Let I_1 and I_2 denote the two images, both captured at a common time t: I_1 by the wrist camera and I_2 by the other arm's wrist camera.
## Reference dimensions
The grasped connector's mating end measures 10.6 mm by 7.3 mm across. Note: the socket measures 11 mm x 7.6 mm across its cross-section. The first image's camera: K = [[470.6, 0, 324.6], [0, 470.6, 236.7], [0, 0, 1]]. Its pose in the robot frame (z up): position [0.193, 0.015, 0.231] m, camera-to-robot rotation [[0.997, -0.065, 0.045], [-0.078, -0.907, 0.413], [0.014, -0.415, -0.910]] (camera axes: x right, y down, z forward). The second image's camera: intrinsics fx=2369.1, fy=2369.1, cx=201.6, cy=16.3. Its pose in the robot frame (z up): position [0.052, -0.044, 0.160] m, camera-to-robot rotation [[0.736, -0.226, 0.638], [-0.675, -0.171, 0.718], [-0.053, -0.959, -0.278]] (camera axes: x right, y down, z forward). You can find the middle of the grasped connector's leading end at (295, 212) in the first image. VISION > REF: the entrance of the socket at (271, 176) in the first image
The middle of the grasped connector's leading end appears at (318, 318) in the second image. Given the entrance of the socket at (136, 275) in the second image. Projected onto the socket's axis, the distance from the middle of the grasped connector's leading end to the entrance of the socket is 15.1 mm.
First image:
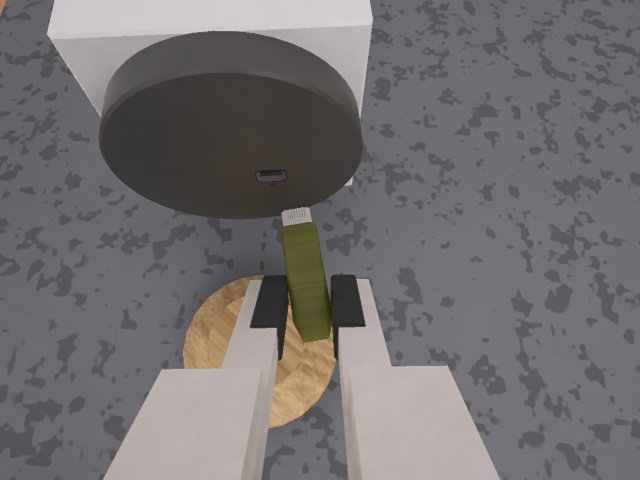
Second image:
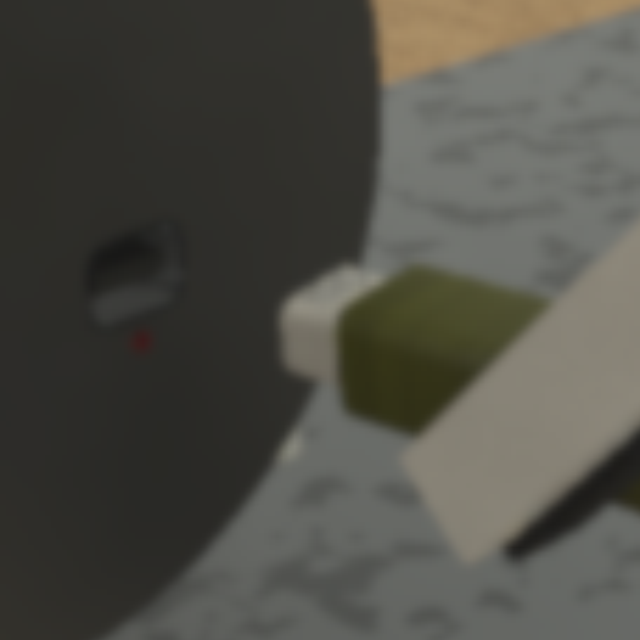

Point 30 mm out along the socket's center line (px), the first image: (273, 247)
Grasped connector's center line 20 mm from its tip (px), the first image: (303, 261)
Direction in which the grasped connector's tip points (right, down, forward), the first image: [-0.17, -0.90, 0.41]
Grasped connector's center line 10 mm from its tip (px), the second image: (406, 345)
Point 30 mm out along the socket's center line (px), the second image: (371, 364)
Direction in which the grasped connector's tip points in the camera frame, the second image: [-0.74, -0.15, 0.66]
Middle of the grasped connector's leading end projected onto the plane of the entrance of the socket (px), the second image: (206, 276)
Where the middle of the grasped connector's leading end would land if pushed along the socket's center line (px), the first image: (293, 178)
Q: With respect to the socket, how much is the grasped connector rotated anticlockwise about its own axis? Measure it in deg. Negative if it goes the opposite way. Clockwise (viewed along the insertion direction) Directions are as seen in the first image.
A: 3
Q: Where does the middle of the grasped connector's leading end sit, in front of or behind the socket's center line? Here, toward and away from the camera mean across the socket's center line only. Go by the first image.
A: Behind
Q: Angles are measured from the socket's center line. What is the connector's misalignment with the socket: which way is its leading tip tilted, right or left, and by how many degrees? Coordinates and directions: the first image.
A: Left, 5 degrees
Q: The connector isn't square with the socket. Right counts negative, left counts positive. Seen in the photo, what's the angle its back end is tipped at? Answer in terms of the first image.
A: -5°
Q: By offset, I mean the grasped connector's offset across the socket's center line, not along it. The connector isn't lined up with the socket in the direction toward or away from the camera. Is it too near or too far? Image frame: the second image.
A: Too far
